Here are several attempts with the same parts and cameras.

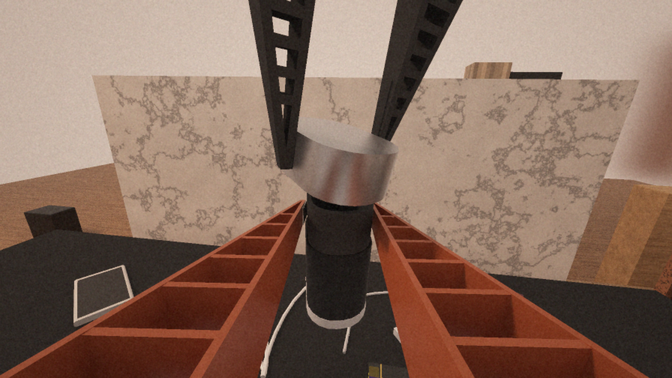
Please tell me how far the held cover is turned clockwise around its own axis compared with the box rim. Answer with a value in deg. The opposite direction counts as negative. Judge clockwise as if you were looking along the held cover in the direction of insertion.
-29
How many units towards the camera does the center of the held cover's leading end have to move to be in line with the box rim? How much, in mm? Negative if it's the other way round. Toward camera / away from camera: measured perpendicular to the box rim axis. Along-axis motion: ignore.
-16.3
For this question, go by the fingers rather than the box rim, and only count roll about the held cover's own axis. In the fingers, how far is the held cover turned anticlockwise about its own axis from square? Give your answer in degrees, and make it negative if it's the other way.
6
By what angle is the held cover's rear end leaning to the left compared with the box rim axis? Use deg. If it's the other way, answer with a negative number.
-8
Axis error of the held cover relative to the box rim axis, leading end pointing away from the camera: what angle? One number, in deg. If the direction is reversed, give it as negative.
3
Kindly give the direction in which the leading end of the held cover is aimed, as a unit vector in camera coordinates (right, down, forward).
[-0.18, 0.89, 0.42]

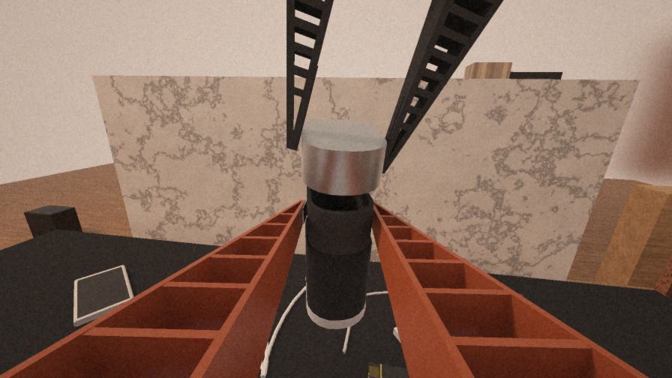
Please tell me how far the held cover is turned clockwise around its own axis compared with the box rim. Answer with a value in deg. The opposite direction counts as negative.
0
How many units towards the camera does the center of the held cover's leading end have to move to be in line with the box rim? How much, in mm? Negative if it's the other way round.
2.4
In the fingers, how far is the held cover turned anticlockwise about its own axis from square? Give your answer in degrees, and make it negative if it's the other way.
2
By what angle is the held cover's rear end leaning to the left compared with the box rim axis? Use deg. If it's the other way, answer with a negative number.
-1
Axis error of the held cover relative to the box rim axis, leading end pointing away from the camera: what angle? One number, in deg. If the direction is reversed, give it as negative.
6
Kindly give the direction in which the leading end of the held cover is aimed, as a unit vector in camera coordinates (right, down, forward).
[-0.06, 0.88, 0.48]
